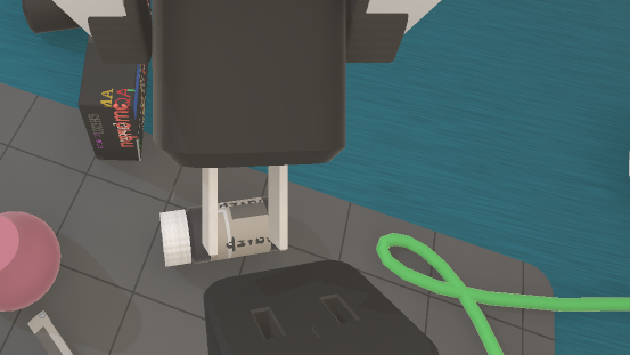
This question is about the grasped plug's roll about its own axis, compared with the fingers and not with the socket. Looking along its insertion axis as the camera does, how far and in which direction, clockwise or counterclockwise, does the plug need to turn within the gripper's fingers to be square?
It needs to turn 16° clockwise in the fingers.
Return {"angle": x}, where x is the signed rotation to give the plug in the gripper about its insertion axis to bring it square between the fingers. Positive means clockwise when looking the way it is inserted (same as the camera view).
{"angle": 16}
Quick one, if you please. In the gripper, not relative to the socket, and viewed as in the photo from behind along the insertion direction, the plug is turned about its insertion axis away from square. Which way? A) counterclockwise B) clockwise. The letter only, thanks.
A
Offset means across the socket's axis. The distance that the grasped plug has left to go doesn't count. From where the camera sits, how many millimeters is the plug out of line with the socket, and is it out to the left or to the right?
9 mm, to the left
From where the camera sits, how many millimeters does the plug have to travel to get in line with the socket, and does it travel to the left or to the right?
9 mm, to the right
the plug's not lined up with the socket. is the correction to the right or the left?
to the right
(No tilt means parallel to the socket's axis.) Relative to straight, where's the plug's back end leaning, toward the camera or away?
It's leaning away from the camera.
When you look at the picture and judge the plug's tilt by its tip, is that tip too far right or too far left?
The tip is too far left.
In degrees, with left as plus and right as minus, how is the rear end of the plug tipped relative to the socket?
-4°
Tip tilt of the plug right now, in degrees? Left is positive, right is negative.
+4°
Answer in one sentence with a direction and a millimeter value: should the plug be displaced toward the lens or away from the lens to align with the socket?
It should be displaced 7 mm toward the lens.
